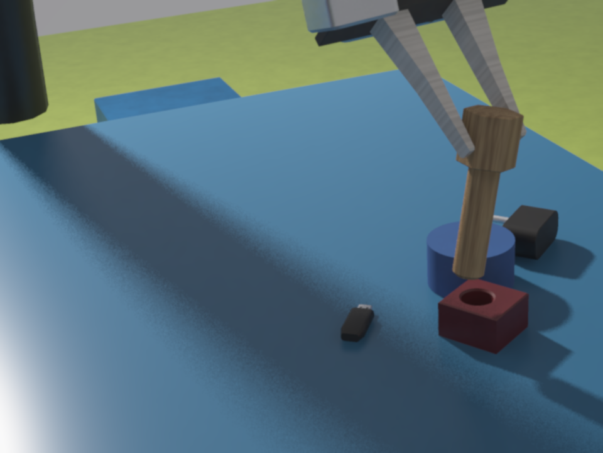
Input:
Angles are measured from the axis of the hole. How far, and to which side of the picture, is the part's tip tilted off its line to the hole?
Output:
9° to the left
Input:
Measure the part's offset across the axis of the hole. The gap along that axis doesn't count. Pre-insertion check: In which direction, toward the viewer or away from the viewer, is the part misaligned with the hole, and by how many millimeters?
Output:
Toward the viewer, 5.9 mm
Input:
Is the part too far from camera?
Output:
No
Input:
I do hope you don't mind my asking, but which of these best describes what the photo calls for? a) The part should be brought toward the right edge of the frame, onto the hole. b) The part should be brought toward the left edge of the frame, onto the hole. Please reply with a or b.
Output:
a
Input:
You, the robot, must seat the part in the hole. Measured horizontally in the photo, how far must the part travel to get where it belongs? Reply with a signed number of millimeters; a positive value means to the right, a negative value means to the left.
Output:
+5.0 mm
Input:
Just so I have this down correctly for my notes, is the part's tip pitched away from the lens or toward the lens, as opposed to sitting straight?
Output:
Toward
